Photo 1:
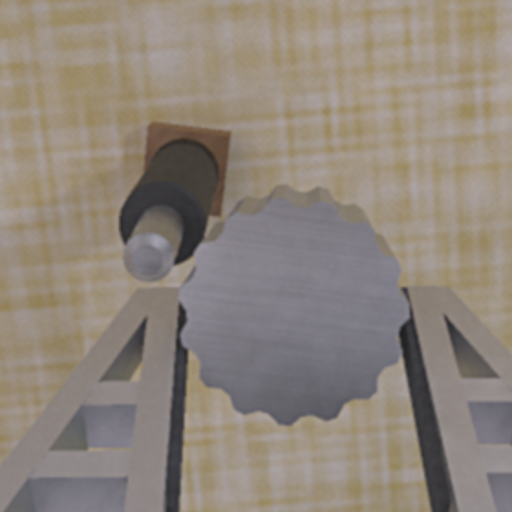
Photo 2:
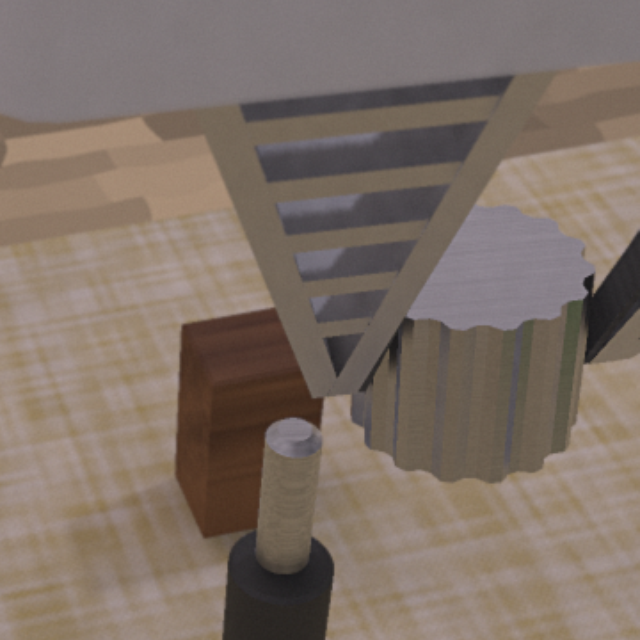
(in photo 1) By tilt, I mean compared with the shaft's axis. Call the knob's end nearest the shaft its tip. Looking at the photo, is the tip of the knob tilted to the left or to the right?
To the right.
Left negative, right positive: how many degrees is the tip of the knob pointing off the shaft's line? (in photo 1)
3°
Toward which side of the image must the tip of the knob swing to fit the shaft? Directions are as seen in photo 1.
Left
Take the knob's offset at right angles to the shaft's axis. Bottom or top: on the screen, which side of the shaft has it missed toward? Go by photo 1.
bottom
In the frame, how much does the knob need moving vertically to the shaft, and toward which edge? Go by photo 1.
2.6 mm, toward the top edge
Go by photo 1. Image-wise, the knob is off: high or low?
Low
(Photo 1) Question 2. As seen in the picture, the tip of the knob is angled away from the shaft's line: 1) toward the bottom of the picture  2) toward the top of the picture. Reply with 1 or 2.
1
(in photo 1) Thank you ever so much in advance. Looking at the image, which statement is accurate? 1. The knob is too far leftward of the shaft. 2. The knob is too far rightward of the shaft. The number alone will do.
2
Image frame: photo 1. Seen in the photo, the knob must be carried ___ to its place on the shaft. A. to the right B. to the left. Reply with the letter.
B
